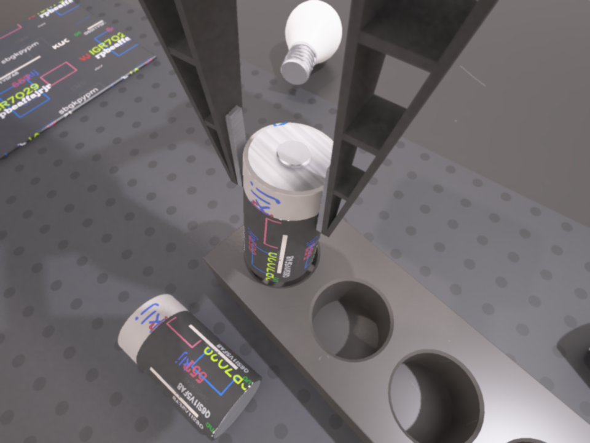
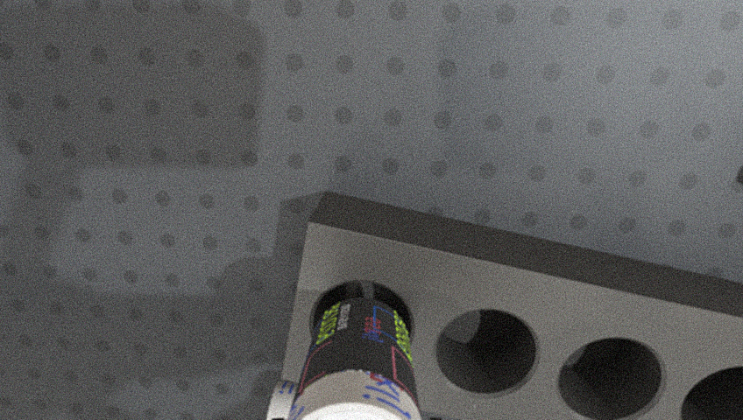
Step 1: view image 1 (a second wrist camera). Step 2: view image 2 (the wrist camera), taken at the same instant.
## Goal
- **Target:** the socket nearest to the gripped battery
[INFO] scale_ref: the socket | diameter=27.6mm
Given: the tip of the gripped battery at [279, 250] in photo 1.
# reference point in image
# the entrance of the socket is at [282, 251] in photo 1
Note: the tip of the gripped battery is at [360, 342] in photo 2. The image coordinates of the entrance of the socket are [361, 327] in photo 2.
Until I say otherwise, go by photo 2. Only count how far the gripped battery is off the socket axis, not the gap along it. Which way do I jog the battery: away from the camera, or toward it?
toward

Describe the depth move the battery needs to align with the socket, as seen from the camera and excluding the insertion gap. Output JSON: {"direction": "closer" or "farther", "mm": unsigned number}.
{"direction": "closer", "mm": 1.8}

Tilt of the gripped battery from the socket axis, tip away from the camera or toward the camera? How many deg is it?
Away, 9°

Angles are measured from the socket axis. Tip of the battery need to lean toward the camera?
Yes

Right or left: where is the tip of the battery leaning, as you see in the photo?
left
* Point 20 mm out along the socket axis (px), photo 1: [278, 227]
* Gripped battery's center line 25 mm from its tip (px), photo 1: [284, 211]
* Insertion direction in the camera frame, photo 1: [0.03, 0.48, 0.88]
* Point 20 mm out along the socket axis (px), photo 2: [353, 373]
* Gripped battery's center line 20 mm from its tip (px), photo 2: [358, 381]
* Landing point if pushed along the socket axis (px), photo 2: [362, 333]
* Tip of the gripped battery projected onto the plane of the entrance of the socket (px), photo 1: [279, 255]

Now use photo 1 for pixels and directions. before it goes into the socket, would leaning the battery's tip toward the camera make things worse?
yes

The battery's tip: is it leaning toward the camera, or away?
toward
